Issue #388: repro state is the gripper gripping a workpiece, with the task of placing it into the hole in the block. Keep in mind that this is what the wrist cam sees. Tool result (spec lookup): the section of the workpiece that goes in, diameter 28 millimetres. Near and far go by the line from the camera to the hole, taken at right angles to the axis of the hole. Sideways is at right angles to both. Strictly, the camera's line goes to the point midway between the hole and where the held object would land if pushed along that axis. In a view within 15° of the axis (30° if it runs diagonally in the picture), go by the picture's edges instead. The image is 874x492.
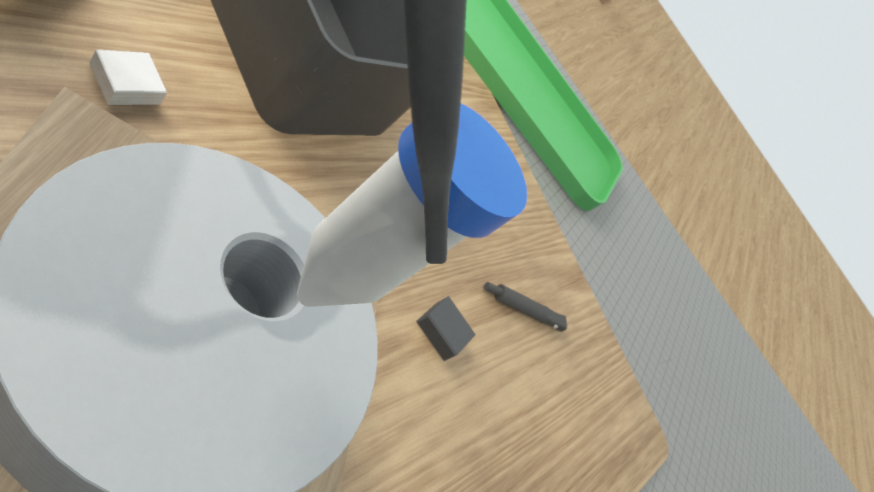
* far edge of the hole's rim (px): (293, 255)
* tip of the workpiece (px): (306, 296)
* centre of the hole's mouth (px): (267, 275)
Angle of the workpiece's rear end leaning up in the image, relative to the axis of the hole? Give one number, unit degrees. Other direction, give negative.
1.9
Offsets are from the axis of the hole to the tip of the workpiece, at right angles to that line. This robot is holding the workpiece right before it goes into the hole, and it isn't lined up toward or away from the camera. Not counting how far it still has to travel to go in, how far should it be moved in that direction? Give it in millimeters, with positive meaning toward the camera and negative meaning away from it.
-11.3 mm
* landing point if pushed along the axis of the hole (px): (270, 322)
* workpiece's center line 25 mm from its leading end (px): (351, 259)
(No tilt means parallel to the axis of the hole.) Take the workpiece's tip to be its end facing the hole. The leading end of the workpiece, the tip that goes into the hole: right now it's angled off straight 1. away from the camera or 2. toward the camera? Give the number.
2
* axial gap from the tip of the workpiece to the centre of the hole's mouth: 23.3 mm
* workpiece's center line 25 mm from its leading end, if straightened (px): (351, 263)
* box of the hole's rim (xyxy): [225, 237, 304, 315]
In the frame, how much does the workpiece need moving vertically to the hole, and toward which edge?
13.6 mm, toward the top edge
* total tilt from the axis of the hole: 3.2°
